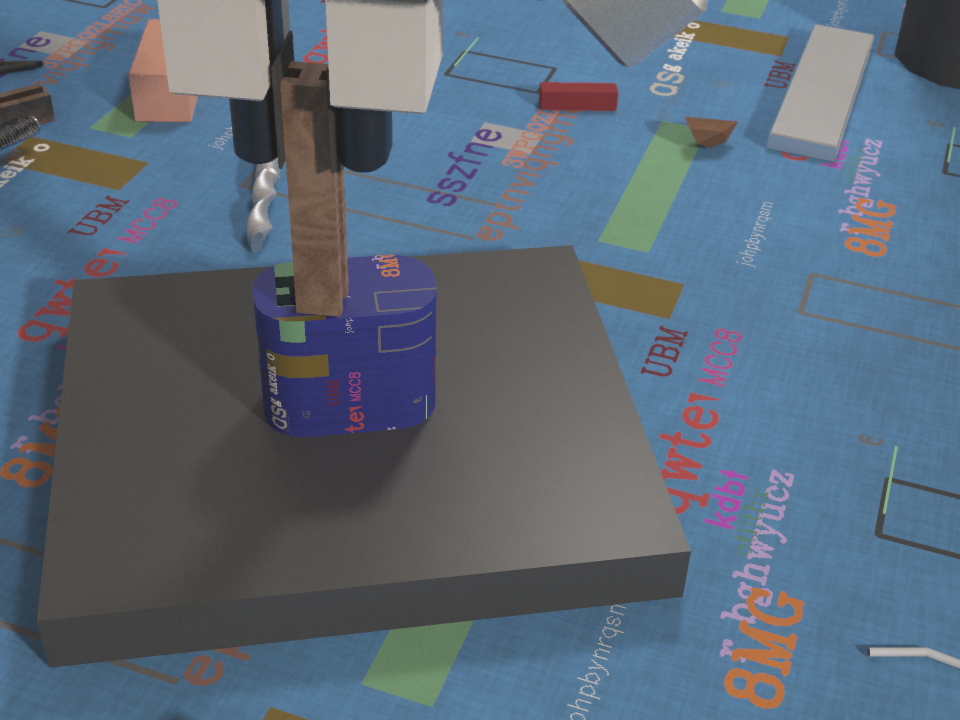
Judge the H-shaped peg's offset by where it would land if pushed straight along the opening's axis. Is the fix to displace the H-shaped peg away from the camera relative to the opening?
Yes
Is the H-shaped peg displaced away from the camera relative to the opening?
No
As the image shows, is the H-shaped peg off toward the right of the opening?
Yes
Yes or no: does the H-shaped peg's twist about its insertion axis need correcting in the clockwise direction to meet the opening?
No
